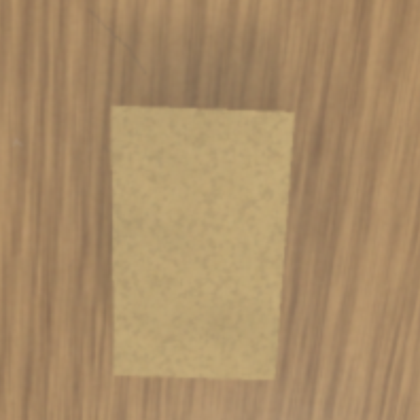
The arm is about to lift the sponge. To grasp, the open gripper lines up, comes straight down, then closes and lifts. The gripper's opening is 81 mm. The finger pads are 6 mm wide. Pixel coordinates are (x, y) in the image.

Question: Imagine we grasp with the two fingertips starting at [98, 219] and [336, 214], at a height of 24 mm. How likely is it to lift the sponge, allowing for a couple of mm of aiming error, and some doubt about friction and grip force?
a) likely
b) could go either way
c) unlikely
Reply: b
